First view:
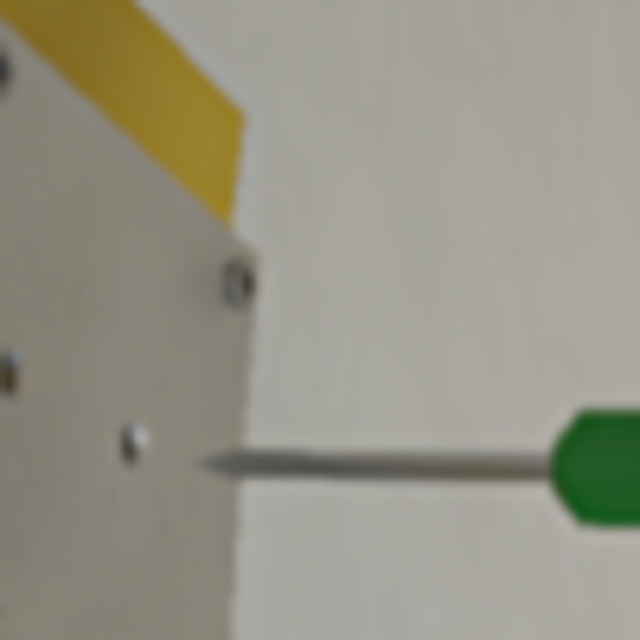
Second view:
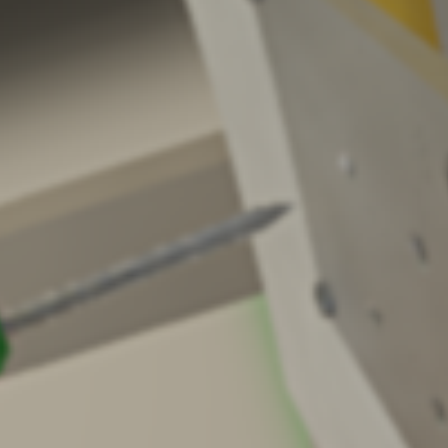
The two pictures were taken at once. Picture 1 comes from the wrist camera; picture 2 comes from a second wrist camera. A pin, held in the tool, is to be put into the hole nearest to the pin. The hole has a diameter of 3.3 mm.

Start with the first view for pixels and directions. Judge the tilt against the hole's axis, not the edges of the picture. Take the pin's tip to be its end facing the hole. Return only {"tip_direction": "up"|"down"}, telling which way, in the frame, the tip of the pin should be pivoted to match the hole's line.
{"tip_direction": "down"}

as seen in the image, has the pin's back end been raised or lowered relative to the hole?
it's been lowered.

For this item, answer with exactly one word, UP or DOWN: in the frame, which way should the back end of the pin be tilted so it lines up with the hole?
UP

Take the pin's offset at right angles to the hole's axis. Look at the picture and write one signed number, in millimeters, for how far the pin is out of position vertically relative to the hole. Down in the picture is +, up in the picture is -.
+2 mm

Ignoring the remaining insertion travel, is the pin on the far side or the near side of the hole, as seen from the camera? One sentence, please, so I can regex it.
It is on the near side.

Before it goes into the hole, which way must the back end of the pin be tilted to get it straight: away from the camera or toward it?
The back end must be tilted 3.3° away from the camera.
